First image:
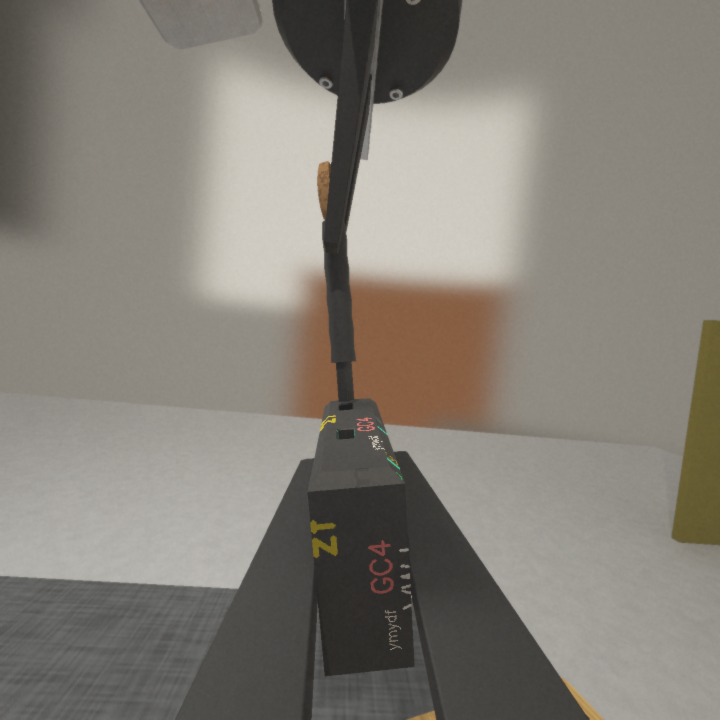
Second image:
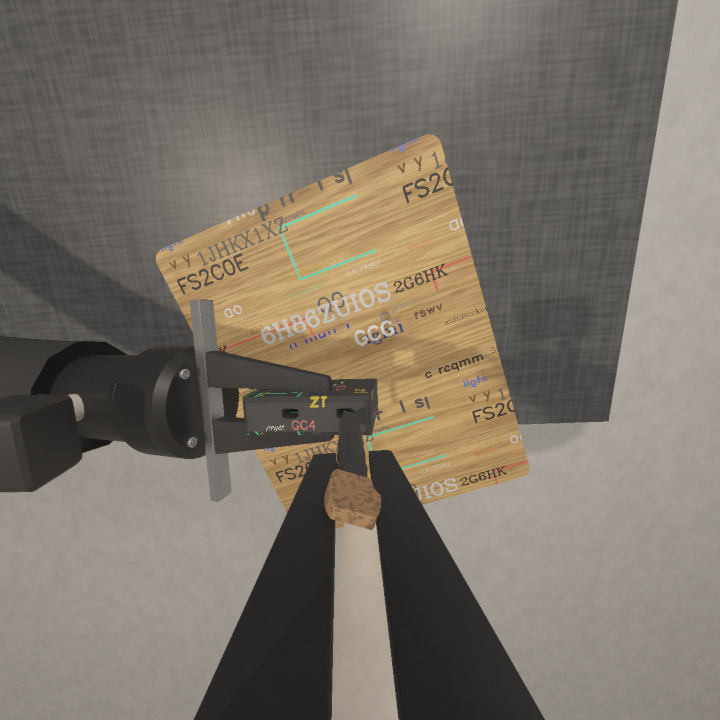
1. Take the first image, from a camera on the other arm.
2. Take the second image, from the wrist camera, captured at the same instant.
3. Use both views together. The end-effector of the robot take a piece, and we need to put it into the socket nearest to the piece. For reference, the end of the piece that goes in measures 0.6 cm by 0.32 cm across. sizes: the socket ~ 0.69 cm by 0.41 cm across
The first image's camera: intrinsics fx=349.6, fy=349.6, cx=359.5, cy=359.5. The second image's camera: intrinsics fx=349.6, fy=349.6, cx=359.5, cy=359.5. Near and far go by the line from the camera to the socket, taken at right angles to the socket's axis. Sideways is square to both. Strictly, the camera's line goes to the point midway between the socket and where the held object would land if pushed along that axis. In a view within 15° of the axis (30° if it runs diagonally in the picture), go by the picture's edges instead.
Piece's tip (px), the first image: (346, 400)
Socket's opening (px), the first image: (345, 406)
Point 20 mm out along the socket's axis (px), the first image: (340, 340)
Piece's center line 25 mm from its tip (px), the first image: (340, 319)
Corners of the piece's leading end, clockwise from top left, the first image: (338, 401), (345, 399), (354, 399), (348, 401)
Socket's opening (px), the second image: (345, 413)
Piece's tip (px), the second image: (349, 415)
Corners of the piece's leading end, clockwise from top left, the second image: (343, 409), (357, 414), (355, 421), (341, 417)
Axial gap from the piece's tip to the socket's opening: 0.001 m
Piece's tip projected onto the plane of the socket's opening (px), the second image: (350, 414)
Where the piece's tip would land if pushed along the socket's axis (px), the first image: (346, 404)
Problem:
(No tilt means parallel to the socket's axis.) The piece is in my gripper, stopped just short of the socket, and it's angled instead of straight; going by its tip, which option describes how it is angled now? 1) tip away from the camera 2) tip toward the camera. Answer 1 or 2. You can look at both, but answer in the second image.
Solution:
1
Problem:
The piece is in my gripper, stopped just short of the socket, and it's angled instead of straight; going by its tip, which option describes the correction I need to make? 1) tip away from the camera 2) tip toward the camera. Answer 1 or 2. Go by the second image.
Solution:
2
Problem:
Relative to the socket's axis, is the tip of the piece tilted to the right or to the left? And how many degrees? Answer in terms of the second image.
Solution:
8.2 degrees left
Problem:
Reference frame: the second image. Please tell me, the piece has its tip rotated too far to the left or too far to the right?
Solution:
Too far to the left.
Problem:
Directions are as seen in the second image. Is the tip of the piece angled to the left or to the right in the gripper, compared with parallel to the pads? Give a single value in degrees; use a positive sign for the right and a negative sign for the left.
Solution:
0.0
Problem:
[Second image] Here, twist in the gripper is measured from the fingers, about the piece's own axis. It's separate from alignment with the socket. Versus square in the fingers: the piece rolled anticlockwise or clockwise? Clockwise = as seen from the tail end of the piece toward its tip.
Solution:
Clockwise
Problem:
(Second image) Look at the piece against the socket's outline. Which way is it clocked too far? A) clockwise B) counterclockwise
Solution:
A
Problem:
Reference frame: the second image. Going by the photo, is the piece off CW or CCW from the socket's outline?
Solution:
It's off 20.3° CW.
